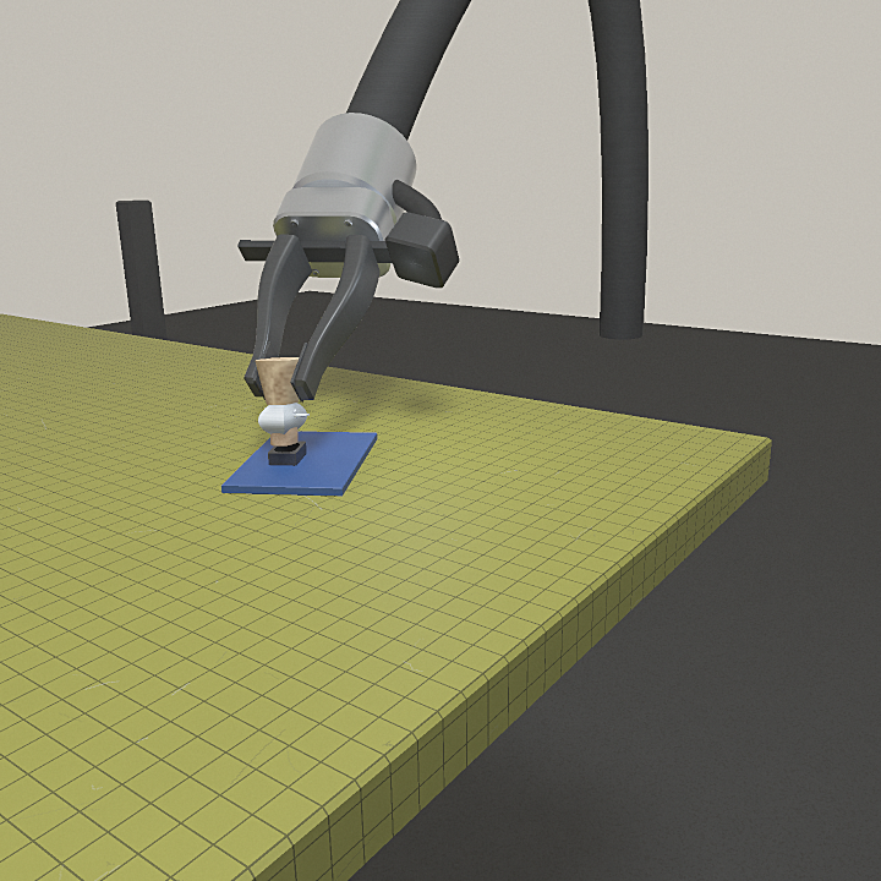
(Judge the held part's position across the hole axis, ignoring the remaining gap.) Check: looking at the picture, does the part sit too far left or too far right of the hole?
Too far left
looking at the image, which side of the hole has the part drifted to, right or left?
left
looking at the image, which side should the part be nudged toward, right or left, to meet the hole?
right
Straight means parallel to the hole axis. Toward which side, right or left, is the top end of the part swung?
right
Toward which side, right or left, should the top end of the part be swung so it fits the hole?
left
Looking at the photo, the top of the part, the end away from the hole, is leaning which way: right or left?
right
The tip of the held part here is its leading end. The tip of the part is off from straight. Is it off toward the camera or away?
toward
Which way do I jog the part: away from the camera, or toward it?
away
